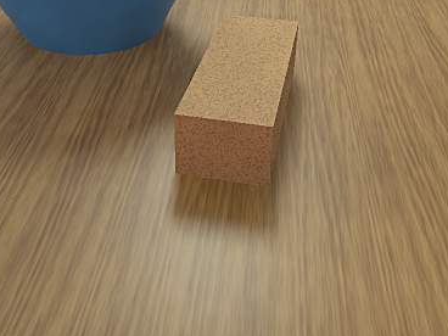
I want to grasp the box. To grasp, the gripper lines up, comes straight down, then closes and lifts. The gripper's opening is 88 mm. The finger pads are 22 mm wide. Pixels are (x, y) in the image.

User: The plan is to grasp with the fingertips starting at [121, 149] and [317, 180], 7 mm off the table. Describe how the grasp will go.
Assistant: It's held firmly, and lifts cleanly.
